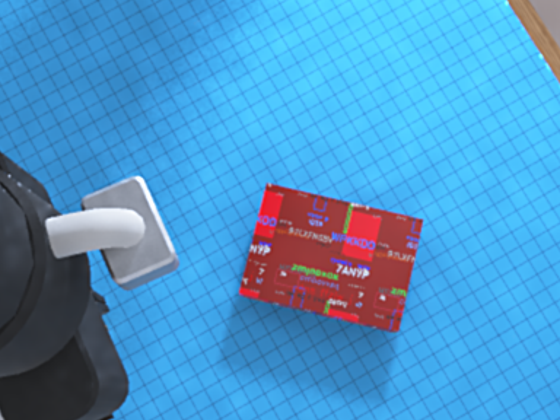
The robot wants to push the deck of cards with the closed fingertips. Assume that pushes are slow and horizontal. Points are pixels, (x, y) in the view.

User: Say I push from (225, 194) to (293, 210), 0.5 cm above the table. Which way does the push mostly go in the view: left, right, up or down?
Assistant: right

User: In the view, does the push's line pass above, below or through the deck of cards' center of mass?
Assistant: Above it

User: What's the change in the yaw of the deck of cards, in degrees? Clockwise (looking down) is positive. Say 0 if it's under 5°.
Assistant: 17
